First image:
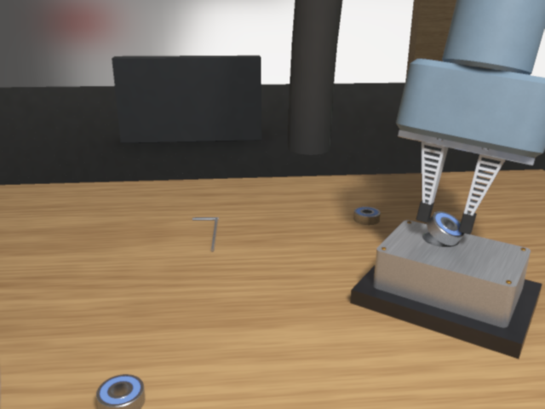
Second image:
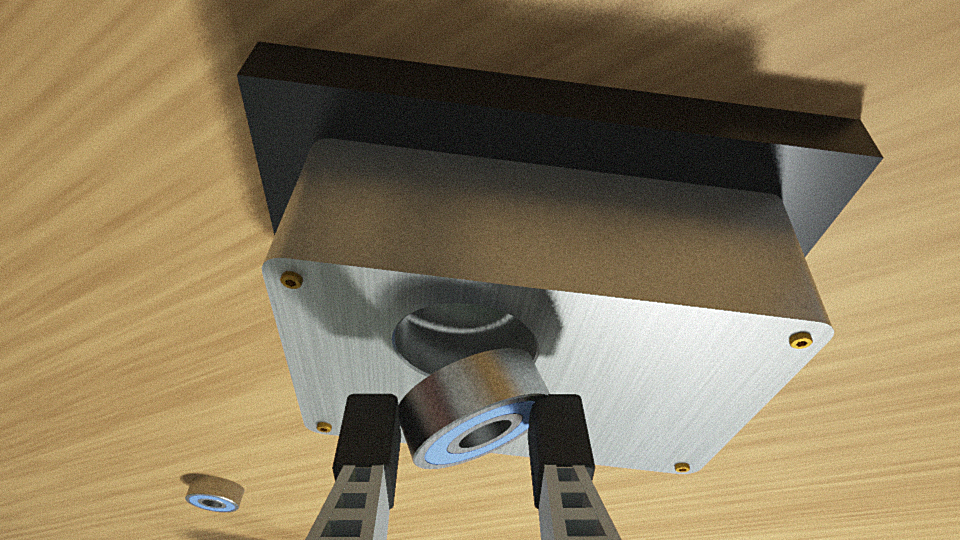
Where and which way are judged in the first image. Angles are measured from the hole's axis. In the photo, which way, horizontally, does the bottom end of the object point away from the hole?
Left
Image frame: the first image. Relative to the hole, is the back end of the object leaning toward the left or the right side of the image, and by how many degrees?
Toward the right side, 25 degrees
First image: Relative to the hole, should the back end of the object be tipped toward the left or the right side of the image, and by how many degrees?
Toward the left side, 25 degrees
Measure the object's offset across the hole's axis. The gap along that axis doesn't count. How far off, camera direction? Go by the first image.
2.8 mm too close to the camera.
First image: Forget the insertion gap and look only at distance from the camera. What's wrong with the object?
Too close to the camera.
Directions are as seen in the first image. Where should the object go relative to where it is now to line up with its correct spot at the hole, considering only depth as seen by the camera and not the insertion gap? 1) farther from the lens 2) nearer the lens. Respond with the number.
1
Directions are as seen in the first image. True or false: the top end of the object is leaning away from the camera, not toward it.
False
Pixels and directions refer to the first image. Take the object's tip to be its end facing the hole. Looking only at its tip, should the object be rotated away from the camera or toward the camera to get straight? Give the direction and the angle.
Toward the camera, 11°
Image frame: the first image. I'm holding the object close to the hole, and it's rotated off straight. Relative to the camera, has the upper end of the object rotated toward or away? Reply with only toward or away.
toward
